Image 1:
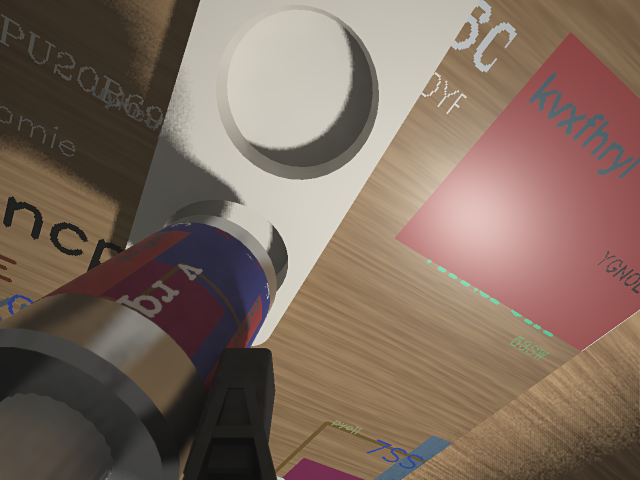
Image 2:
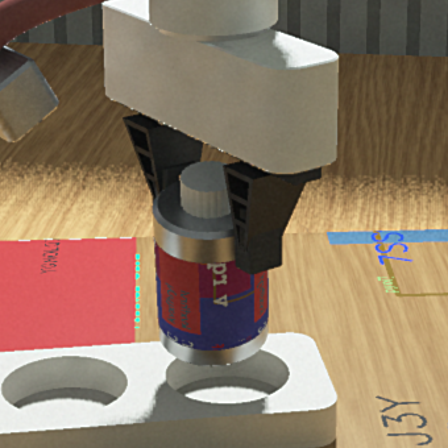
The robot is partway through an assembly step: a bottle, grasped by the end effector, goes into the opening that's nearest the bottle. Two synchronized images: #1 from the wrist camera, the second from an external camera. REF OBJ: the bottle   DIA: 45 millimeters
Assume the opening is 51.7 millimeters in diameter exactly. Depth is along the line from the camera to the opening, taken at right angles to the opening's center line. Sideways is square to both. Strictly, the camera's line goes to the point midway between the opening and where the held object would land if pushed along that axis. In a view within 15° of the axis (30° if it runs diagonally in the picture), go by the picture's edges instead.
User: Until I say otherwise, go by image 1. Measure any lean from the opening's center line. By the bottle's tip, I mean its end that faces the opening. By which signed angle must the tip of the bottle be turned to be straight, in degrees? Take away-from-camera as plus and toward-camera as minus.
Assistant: -2°

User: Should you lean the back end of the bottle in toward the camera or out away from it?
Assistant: away

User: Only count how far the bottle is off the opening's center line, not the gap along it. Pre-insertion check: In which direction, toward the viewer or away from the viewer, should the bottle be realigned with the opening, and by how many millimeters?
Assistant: Away from the viewer, 5.7 mm

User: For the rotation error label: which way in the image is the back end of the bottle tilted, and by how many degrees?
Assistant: Left, 12°

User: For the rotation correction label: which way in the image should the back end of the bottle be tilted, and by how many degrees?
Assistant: Right, 12°

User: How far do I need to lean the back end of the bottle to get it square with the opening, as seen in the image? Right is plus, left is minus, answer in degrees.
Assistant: 12°
